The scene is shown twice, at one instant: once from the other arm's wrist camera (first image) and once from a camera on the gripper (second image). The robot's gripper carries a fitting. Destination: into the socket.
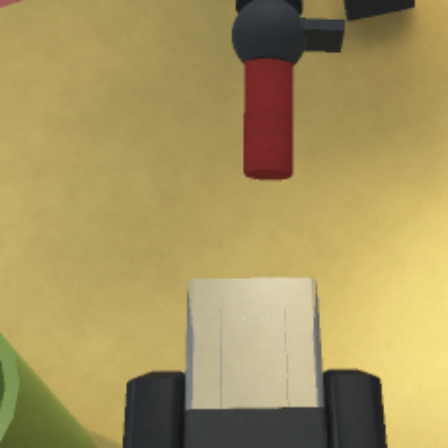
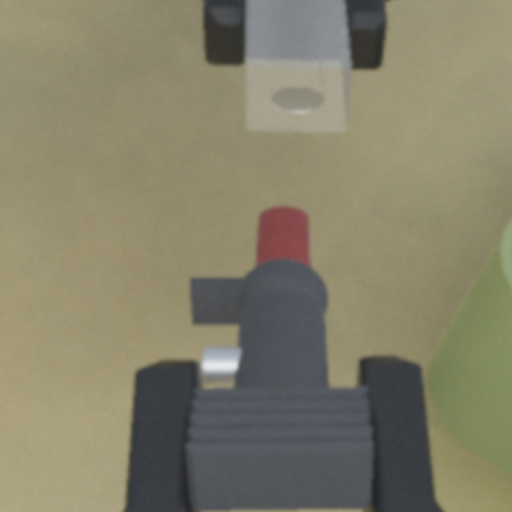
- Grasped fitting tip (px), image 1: (268, 175)
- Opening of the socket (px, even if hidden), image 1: (253, 307)
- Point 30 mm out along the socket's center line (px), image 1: (249, 147)
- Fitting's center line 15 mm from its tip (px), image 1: (268, 84)
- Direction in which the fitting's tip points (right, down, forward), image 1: [0.00, 0.98, -0.21]
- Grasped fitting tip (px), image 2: (283, 217)
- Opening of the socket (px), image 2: (297, 100)
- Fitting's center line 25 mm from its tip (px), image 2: (282, 306)
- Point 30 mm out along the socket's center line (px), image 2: (303, 235)
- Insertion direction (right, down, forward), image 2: [-0.07, -0.79, 0.61]
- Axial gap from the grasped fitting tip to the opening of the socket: 25.3 mm
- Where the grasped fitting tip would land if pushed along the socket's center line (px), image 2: (281, 105)
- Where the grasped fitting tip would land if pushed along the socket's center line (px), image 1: (272, 312)

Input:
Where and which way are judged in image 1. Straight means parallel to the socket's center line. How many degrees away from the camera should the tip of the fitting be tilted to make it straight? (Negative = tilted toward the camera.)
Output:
-18.8°

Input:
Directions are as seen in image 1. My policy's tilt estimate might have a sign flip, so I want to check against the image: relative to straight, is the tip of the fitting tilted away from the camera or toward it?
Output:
The tip is tilted away from the camera.

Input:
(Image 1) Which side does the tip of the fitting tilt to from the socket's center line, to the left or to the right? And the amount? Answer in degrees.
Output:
1.9° left

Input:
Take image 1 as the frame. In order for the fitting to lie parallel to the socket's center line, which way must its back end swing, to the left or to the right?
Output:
Left

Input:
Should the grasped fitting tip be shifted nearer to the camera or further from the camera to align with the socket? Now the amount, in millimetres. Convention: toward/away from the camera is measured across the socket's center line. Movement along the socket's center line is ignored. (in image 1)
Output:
1.2 mm nearer

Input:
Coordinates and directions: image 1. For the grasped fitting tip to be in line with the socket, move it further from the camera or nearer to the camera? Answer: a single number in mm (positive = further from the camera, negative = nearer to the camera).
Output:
-1.2

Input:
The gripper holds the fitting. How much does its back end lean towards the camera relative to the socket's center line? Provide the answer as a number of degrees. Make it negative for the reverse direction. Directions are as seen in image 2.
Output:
18.8

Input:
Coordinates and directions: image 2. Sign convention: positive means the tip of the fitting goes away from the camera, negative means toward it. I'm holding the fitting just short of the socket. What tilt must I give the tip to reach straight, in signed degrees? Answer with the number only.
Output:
-18.8

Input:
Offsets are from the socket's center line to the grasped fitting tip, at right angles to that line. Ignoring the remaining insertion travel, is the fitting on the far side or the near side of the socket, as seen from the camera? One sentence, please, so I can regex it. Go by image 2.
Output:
It is on the far side.

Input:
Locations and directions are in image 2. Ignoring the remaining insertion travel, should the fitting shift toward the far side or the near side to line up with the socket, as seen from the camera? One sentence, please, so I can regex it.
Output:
It should shift toward the near side.
